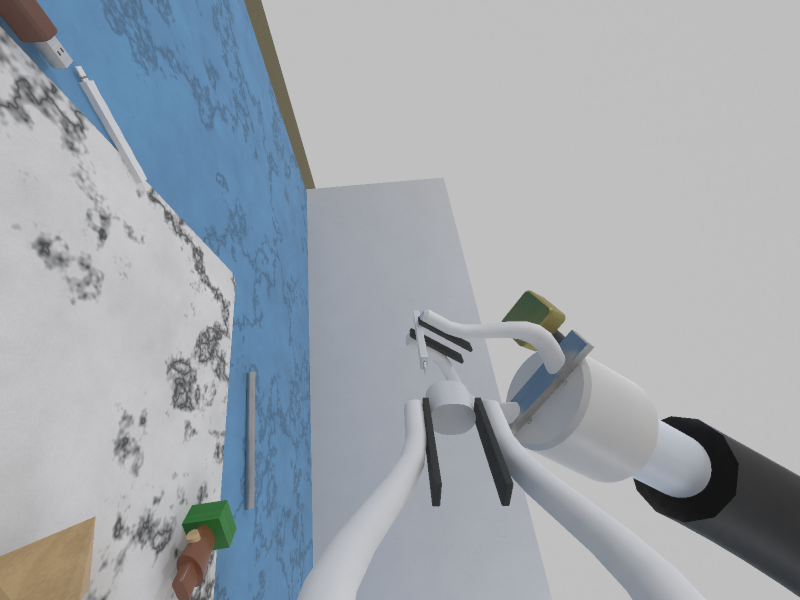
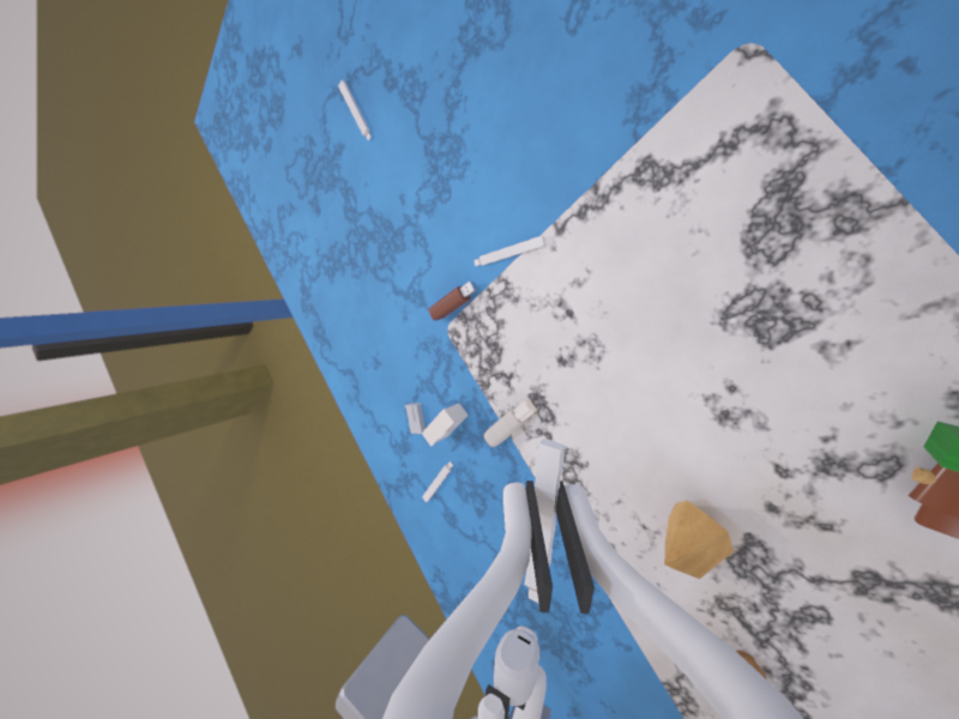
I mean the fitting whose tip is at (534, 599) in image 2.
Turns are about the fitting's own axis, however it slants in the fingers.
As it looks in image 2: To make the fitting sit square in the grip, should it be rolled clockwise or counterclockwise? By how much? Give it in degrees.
30.9 degrees counterclockwise

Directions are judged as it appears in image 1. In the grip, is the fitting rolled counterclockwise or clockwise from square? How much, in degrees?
30.9 degrees counterclockwise
